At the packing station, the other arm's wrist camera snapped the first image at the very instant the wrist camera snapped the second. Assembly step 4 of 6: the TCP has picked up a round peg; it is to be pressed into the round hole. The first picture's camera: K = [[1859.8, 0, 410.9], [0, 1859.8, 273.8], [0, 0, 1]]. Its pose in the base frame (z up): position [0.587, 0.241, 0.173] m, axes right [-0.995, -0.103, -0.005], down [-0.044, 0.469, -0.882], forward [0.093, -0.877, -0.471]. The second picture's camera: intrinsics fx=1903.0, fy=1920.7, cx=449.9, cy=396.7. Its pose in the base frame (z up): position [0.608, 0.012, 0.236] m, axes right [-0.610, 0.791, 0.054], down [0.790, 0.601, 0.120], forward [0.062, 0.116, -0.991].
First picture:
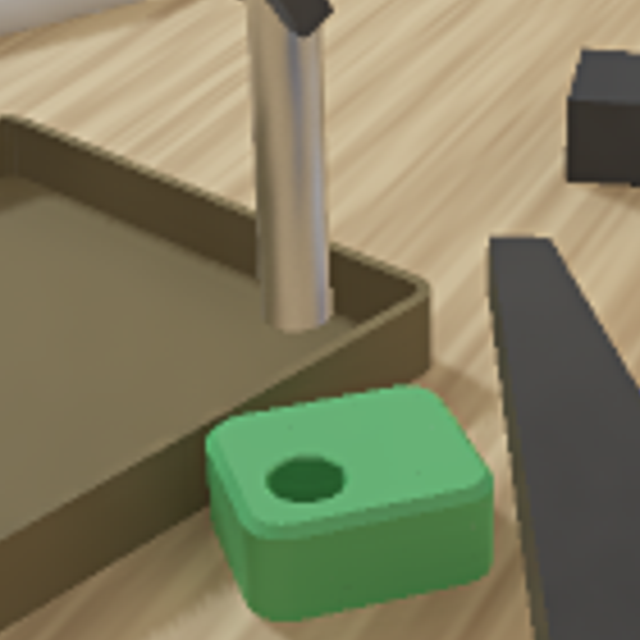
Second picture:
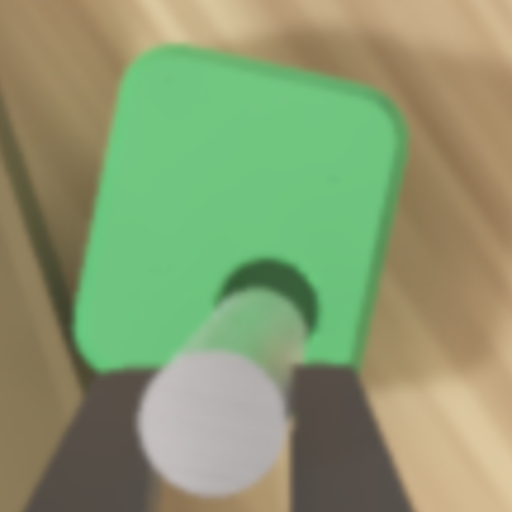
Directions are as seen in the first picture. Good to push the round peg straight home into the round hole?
Yes. It's lined up and straight, so slide it straight in.
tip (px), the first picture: (296, 313)
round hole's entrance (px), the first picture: (306, 478)
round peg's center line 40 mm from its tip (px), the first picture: (285, 46)
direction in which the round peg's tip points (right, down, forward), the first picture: [0.01, 0.88, 0.47]
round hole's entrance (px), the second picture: (268, 310)
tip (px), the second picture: (257, 338)
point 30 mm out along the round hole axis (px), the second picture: (256, 333)
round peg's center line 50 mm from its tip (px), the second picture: (225, 400)
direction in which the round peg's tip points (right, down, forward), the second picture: [-0.05, -0.12, 0.99]
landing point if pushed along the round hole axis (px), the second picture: (268, 316)
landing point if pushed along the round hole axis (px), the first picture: (302, 479)

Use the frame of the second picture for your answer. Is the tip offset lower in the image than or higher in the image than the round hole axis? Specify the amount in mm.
lower, 0.7 mm
